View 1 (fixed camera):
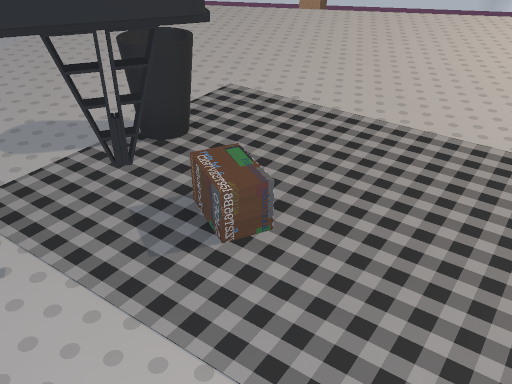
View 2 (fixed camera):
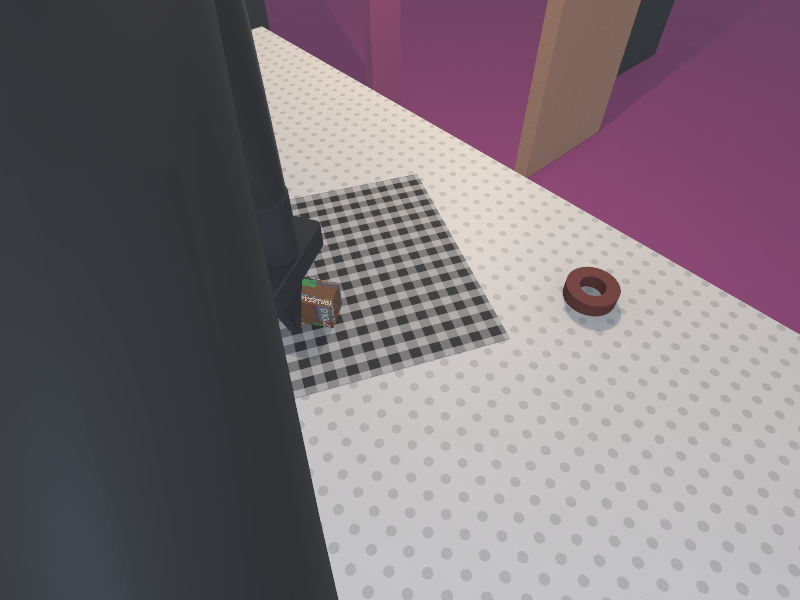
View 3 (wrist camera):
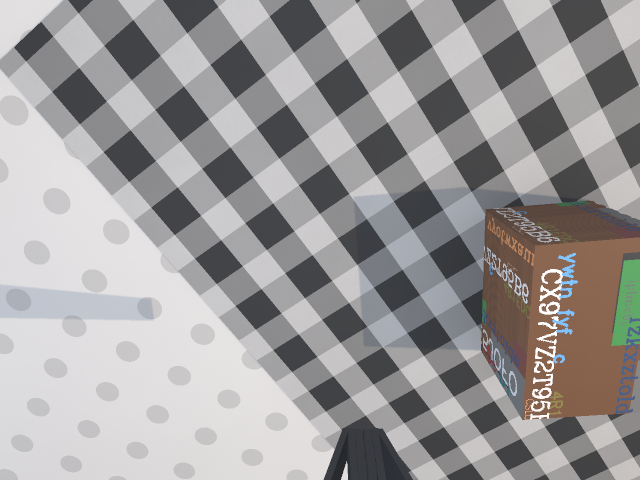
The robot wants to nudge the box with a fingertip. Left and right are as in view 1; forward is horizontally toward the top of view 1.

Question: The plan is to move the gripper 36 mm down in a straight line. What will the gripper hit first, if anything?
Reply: Nothing
